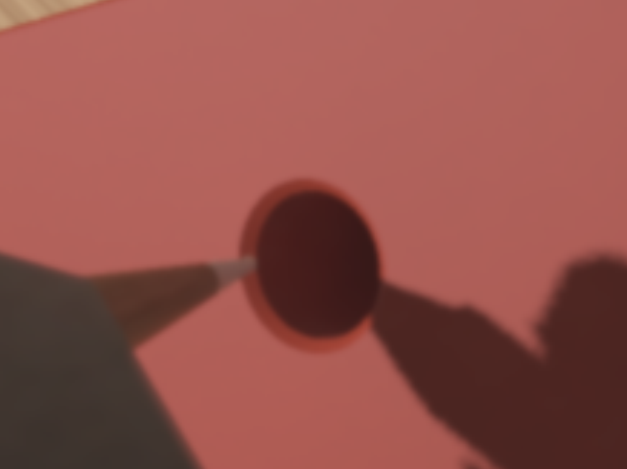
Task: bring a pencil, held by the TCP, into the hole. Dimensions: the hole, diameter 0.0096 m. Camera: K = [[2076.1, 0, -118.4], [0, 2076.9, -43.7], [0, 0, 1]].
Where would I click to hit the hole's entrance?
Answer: (309, 265)
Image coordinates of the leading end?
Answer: (252, 263)
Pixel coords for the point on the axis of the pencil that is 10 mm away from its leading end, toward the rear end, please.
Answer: (138, 304)
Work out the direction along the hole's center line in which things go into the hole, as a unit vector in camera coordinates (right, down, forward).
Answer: [0.72, 0.01, 0.69]
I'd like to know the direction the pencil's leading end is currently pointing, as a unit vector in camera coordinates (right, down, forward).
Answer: [0.79, -0.16, 0.60]
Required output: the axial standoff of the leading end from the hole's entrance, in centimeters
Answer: 0.49
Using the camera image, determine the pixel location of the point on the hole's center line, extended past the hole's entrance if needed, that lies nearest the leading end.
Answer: (263, 273)
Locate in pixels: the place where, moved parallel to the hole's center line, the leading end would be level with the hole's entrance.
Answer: (297, 256)
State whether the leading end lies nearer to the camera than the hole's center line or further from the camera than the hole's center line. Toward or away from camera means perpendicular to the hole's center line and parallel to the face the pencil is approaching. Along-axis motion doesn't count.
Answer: Further
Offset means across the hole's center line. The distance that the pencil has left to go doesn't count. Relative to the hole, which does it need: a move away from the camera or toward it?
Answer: toward
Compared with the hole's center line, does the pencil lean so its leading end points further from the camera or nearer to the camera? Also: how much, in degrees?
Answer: 9° nearer
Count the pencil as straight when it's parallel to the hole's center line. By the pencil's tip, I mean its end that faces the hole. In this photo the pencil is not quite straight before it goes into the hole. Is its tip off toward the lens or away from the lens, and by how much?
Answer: Toward the lens, 9°
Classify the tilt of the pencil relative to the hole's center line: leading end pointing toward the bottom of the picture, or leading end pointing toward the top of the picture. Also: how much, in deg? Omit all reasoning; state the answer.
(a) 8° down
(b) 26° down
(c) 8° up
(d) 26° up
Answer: c
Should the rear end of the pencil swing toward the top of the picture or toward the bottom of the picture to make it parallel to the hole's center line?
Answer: Up
